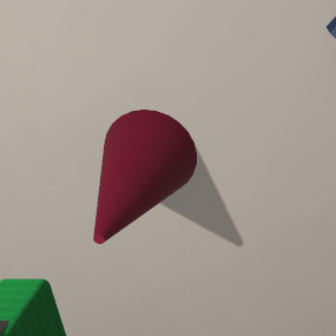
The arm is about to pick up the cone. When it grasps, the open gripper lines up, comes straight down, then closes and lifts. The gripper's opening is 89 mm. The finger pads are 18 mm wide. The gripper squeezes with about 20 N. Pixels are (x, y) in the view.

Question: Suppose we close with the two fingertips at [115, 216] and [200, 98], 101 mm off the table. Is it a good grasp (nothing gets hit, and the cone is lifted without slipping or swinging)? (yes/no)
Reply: no
